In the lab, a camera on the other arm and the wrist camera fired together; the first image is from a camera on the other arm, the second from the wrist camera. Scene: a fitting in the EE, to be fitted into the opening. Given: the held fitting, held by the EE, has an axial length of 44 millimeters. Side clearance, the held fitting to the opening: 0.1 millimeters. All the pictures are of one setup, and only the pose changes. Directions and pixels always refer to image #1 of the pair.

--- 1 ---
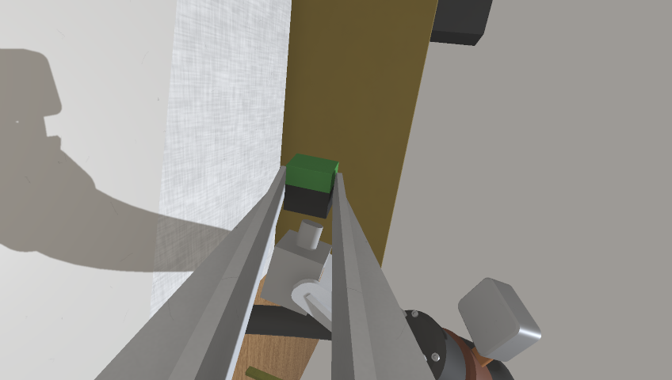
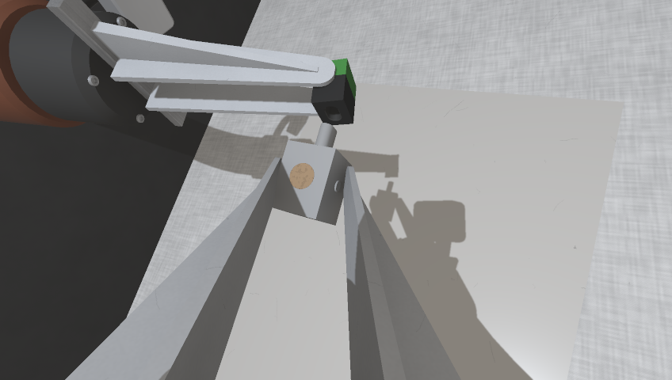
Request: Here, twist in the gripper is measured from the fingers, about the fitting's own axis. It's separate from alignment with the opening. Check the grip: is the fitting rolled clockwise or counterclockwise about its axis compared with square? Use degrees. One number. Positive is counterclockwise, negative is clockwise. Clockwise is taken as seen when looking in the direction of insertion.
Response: 24
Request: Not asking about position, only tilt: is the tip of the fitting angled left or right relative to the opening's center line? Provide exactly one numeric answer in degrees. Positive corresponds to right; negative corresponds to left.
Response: 11
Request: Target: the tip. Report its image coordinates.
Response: (312, 223)
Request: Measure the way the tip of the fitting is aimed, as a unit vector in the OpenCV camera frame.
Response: [0.31, -0.91, -0.27]

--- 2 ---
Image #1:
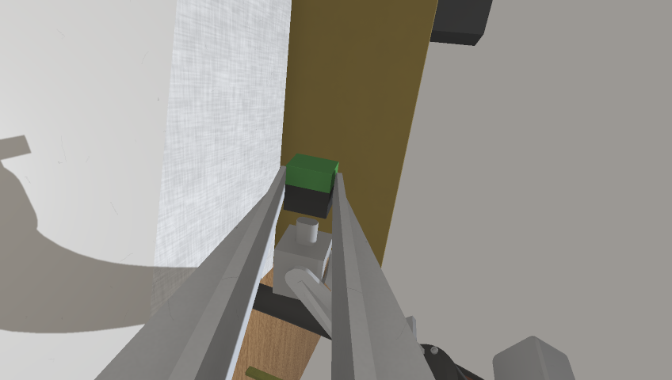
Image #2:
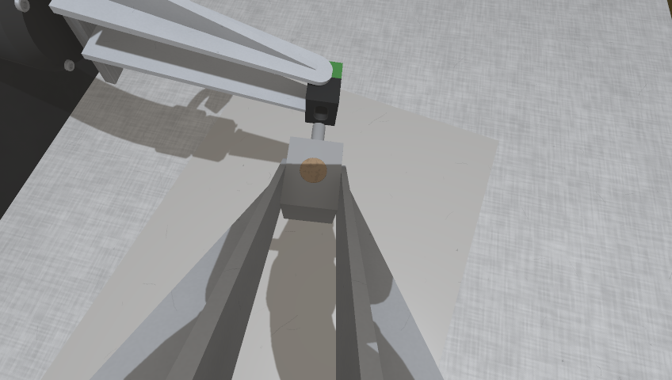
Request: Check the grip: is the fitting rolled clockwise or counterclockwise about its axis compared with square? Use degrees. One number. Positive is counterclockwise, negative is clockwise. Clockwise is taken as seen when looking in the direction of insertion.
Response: 0
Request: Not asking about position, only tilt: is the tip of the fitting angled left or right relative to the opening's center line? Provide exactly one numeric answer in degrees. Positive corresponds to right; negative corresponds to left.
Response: 0
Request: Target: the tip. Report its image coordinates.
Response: (307, 221)
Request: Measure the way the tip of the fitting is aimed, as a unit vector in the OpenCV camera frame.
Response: [0.13, -0.88, -0.47]
